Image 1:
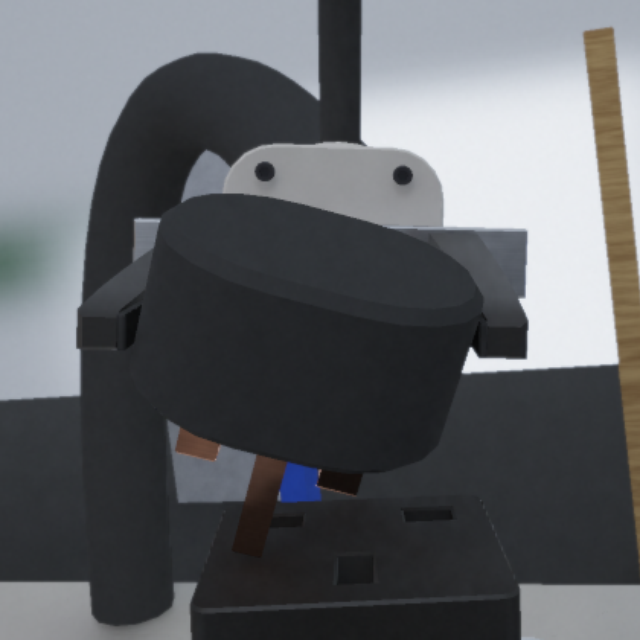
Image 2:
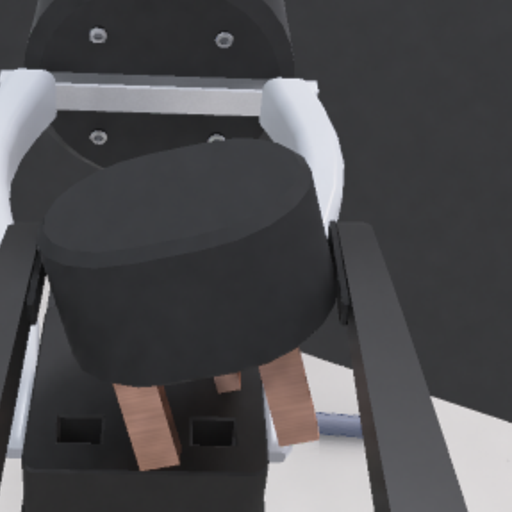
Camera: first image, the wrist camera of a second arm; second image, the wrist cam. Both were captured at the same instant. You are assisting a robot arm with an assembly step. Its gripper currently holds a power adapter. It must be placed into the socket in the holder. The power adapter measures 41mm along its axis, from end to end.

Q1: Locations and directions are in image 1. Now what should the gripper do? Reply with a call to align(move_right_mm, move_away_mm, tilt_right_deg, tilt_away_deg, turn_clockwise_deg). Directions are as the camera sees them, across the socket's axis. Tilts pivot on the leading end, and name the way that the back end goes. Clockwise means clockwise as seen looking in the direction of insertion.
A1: align(13.2, -8.0, -15, 16, -2)
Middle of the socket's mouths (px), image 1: [354, 543]
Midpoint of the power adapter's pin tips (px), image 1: [258, 505]
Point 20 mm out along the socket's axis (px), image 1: [350, 398]
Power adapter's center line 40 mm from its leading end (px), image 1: [326, 250]
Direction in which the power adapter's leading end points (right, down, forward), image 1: [-0.26, 0.92, 0.29]
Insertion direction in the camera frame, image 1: [0.03, 1.00, 0.06]
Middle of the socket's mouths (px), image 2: [148, 382]
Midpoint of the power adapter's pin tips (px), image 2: [230, 407]
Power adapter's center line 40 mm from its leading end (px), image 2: [171, 194]
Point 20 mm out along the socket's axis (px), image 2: [151, 300]
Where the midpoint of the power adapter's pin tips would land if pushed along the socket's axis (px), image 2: [229, 419]
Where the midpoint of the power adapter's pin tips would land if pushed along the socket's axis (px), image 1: [259, 527]
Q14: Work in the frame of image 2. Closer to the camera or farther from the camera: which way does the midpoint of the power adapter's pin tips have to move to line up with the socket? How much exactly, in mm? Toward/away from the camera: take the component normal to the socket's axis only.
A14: Farther, 6.4 mm
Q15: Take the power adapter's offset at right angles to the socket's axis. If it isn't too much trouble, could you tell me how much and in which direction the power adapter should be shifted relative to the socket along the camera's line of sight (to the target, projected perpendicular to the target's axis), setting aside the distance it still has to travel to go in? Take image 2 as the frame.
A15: 6.4 mm away from the camera
